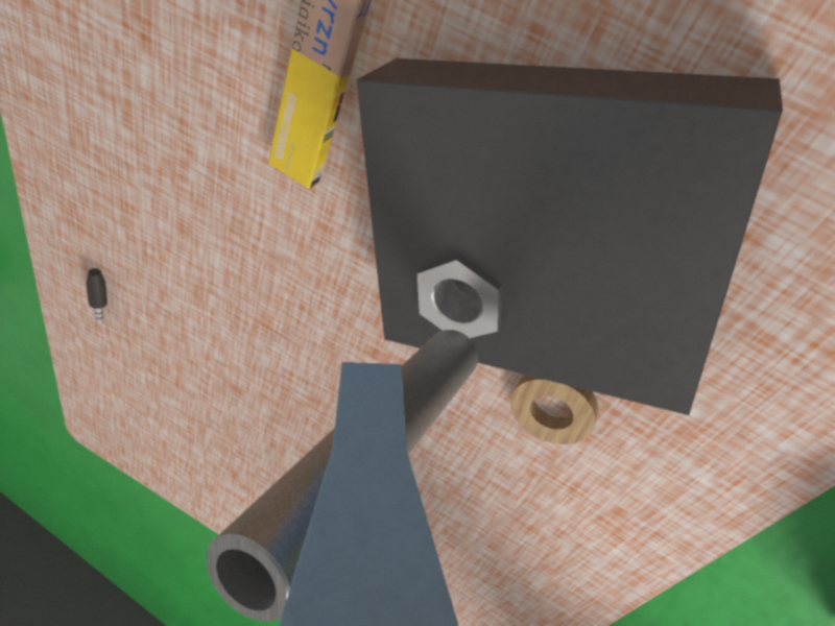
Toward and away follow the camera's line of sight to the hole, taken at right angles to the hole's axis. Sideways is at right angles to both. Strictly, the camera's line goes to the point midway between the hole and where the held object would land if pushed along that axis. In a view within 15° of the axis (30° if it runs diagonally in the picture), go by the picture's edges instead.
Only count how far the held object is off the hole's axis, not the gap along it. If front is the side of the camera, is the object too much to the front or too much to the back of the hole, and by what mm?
Too much to the back, 4 mm.
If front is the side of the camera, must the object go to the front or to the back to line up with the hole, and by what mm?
To the front, 4 mm.
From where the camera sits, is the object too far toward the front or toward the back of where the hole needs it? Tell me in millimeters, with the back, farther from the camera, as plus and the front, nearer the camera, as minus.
+4 mm
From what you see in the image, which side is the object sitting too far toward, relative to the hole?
The right
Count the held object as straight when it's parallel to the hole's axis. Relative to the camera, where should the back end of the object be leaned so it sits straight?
Away from the camera
